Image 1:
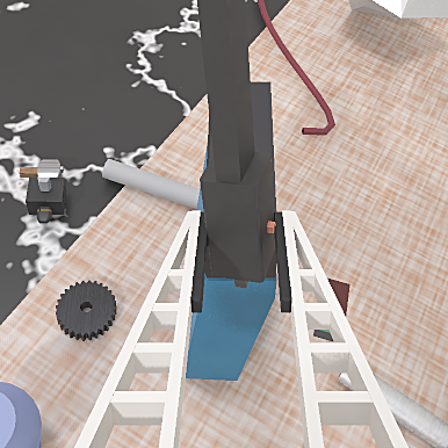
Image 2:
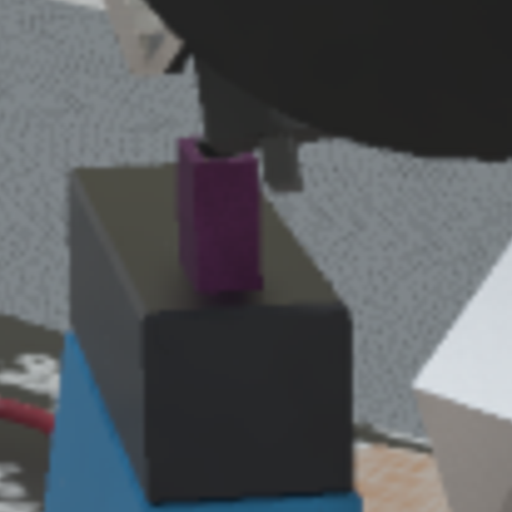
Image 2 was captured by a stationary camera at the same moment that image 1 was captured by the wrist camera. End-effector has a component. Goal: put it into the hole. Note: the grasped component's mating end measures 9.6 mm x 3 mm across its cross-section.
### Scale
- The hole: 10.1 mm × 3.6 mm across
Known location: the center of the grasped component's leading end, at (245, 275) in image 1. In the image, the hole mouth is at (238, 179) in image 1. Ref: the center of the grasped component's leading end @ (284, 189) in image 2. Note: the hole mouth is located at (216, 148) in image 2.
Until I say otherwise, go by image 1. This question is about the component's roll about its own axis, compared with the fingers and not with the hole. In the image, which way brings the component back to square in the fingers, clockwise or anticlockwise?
anticlockwise

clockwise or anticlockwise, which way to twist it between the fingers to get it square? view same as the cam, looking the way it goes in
anticlockwise

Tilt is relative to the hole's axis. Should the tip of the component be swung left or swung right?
It should be swung left.

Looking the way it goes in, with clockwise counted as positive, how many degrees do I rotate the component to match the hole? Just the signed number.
-15

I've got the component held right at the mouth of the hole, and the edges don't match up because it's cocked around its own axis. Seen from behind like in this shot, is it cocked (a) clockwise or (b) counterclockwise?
a

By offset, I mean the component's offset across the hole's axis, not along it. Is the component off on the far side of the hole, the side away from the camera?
No

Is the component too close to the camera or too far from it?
Too close

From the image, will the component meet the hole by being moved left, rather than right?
Yes

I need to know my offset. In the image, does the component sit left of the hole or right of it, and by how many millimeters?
Right of it, 2 mm

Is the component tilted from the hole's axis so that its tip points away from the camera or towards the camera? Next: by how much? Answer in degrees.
20° towards

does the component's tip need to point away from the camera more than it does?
yes
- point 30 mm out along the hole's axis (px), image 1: (237, 112)
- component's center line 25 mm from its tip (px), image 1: (239, 199)
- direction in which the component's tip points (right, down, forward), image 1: [0.07, 0.84, 0.53]
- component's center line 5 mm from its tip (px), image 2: (278, 142)
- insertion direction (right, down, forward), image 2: [0.03, 0.99, 0.10]
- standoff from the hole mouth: 3 mm
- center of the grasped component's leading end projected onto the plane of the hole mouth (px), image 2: (285, 217)
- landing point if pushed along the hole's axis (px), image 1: (245, 280)

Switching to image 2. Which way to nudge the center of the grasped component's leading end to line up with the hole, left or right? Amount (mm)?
7 mm left

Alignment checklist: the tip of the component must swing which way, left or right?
left
